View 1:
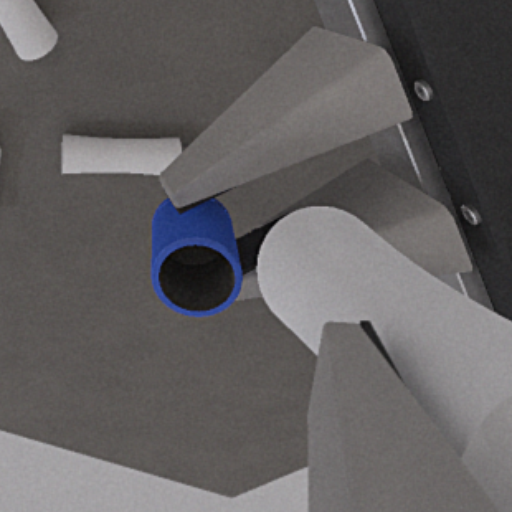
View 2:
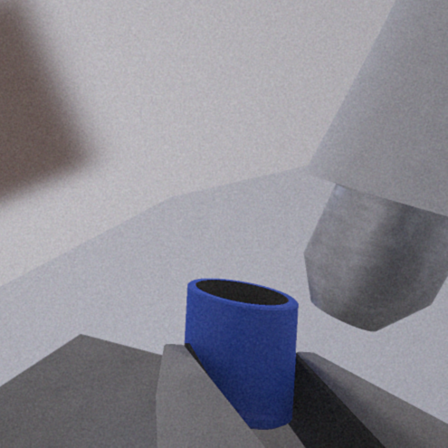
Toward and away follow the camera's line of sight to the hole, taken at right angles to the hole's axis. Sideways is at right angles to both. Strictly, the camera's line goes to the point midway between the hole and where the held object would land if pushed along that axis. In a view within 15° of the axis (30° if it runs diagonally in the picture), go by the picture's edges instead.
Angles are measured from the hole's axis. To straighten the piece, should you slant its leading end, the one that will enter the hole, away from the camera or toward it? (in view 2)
toward

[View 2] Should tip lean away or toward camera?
toward

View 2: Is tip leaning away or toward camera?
away

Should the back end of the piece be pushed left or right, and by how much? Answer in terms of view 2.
Left, 17°

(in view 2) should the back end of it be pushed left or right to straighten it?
left

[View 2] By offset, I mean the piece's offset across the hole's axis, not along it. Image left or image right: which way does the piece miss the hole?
Image right

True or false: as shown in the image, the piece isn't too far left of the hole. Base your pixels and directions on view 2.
True

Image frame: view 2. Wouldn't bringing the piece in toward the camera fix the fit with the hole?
No
